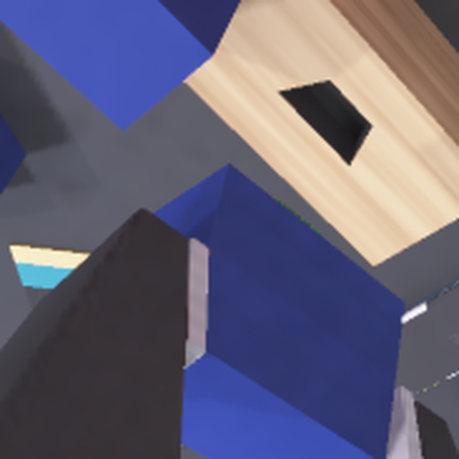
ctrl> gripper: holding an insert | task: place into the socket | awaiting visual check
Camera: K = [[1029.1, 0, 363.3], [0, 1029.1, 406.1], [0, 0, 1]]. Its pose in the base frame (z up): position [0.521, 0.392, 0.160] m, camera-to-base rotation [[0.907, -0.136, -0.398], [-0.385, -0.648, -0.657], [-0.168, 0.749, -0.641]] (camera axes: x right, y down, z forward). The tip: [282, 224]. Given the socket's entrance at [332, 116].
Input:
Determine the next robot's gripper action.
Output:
Tilt the insert's back end 5 deg left and 7 deg to the near side, pivoting on its tip. Shift the insert 1.6 mm right and 1.0 mm to the far side. Then slide it straight in.
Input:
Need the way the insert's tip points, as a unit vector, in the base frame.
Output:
[0.01, 0.16, -0.99]
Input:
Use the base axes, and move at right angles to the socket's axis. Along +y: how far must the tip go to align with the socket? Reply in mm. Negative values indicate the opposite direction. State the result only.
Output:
-1.9
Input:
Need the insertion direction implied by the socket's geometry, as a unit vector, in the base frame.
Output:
[0.00, 0.00, -1.00]
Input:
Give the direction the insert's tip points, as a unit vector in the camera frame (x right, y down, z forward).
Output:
[0.12, -0.84, 0.52]
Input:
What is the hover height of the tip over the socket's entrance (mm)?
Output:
24.3 mm
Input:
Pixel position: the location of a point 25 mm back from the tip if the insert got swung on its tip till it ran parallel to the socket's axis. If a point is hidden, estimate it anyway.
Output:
[227, 383]
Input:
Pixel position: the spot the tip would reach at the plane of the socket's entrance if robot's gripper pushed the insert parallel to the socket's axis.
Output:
[323, 106]
